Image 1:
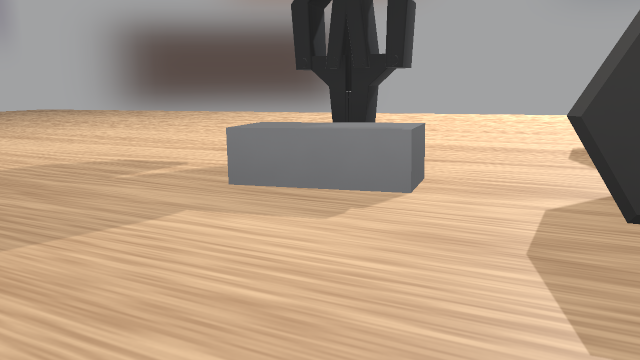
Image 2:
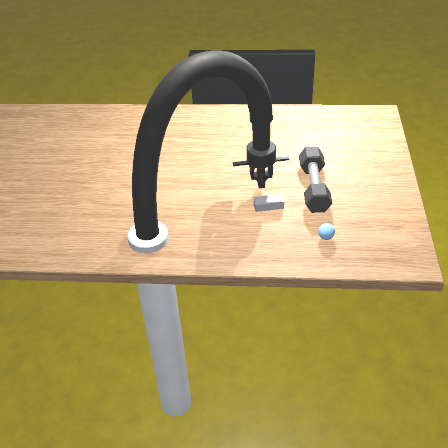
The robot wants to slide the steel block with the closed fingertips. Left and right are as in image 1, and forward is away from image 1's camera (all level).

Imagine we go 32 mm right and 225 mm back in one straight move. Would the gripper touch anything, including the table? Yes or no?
Yes
